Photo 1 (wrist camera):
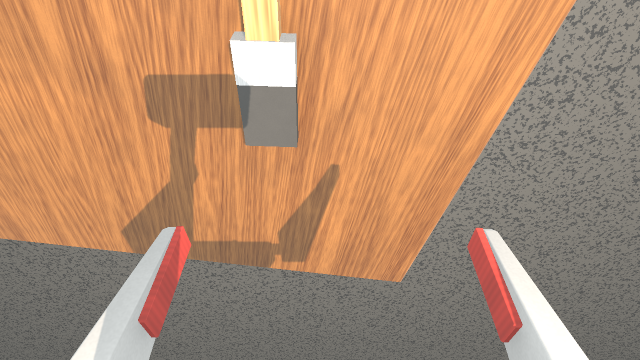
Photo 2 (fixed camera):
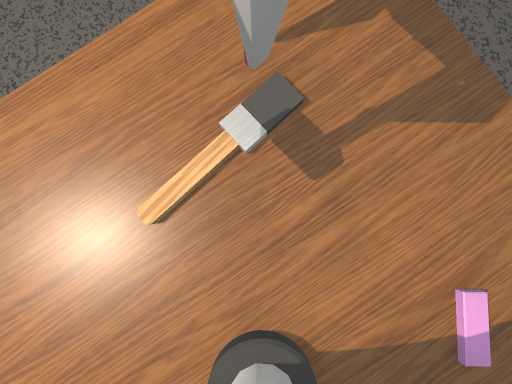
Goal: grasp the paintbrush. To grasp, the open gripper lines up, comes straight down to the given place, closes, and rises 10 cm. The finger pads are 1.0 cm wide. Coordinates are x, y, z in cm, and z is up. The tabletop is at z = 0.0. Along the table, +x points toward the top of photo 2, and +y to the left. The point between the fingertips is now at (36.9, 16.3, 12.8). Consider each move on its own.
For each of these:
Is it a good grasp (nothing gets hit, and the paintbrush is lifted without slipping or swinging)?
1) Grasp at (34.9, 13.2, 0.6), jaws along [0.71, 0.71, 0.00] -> Yes.
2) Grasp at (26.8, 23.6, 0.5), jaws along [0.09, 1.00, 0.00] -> No.
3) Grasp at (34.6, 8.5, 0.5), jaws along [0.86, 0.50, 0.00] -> No.
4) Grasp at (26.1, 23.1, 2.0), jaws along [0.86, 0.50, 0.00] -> No.
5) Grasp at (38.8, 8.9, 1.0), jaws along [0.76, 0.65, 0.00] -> No.
